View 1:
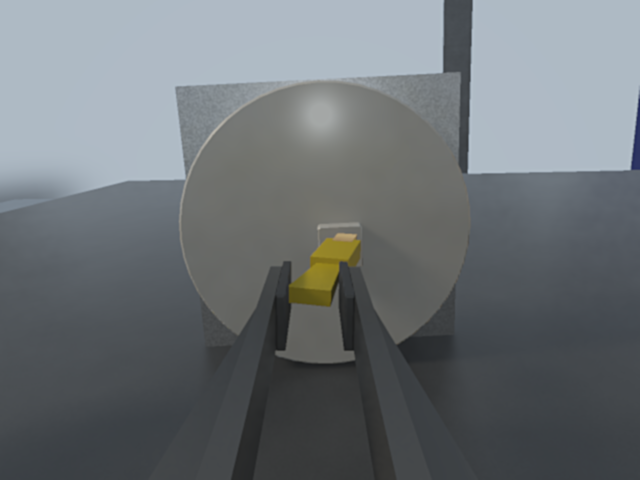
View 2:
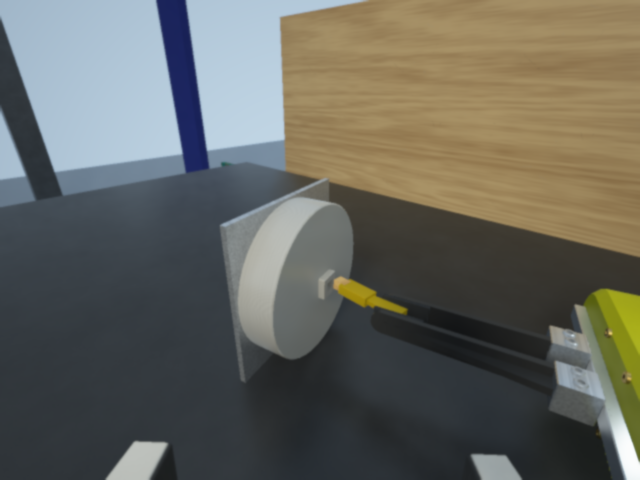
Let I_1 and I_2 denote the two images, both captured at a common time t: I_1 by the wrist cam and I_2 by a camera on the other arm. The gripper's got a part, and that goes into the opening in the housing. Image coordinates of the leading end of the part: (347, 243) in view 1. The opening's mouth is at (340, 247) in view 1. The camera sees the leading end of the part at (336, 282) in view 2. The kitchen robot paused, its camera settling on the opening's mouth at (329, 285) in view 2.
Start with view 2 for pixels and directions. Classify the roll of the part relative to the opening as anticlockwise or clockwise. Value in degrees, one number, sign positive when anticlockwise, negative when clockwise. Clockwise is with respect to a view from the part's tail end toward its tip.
-3

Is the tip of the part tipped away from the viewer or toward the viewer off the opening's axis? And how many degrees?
12 deg away

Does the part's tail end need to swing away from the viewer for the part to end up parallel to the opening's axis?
Yes

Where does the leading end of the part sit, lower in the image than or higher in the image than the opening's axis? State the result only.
Higher

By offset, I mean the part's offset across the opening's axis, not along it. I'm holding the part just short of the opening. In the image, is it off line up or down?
up

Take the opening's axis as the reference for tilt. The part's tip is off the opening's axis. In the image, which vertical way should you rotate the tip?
Down

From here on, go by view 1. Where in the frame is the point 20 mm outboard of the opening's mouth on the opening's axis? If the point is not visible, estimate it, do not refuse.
(343, 263)

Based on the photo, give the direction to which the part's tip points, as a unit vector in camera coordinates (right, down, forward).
[0.24, -0.26, 0.93]

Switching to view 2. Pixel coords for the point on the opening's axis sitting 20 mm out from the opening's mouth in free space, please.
(355, 293)

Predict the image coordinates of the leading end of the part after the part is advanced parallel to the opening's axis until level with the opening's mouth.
(331, 280)

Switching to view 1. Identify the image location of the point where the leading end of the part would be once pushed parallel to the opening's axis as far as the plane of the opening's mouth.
(346, 239)
